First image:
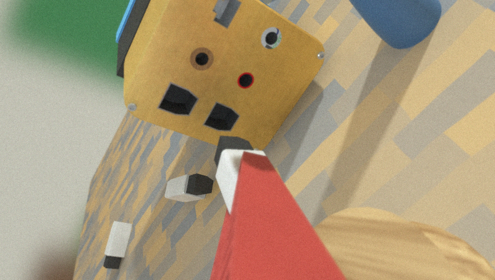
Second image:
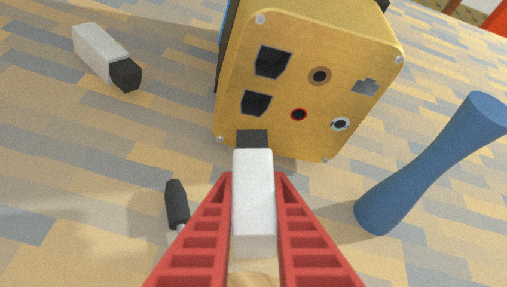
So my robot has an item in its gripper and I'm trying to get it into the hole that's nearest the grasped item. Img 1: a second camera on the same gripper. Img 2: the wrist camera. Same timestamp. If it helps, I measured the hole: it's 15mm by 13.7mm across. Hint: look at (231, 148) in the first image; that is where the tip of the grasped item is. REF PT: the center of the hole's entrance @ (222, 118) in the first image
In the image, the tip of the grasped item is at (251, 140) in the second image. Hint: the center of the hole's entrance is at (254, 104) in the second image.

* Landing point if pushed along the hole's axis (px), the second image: (252, 101)
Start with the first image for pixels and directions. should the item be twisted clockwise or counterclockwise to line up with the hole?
clockwise
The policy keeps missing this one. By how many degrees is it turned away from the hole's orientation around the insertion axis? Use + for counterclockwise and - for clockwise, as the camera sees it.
17°
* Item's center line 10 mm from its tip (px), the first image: (237, 160)
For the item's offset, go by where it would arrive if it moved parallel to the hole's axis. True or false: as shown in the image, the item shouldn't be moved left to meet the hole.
True
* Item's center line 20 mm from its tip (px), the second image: (252, 177)
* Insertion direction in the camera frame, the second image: [0.00, -0.74, 0.67]
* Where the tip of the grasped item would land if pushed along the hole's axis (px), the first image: (218, 120)
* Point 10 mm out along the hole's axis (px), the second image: (254, 118)
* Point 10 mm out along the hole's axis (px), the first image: (227, 128)
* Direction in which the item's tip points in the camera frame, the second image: [-0.02, -0.75, 0.66]
